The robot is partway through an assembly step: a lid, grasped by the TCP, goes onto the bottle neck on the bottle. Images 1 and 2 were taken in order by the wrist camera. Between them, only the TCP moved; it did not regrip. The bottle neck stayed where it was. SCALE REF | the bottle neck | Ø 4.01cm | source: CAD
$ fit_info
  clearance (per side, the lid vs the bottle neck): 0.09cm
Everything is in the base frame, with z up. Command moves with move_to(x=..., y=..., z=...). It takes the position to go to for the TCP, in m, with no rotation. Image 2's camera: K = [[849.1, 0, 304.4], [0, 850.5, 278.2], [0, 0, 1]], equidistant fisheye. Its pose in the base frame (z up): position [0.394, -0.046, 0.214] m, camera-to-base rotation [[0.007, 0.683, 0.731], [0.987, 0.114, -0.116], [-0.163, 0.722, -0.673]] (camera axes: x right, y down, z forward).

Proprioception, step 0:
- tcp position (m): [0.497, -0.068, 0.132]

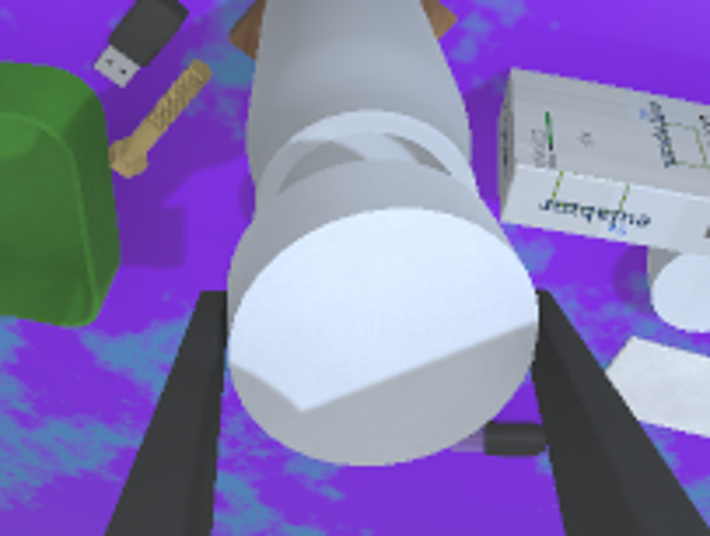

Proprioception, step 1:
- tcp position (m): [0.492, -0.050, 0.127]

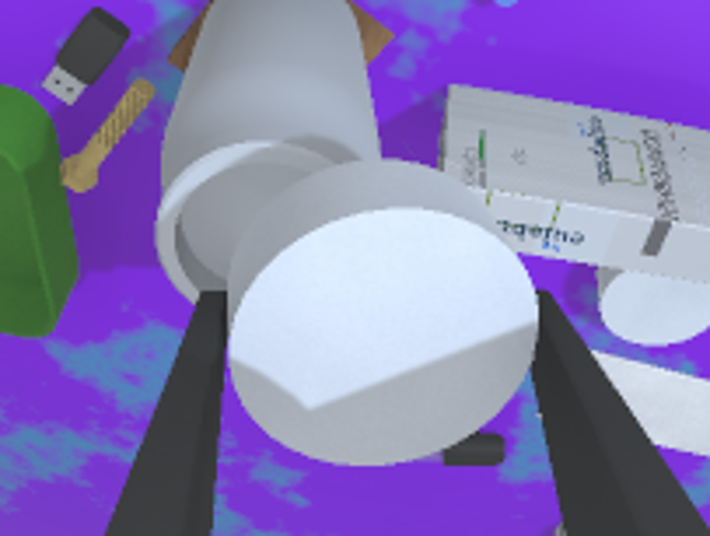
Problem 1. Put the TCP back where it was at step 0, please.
move_to(x=0.497, y=-0.068, z=0.132)
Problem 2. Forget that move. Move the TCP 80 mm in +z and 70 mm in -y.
move_to(x=0.492, y=-0.120, z=0.207)
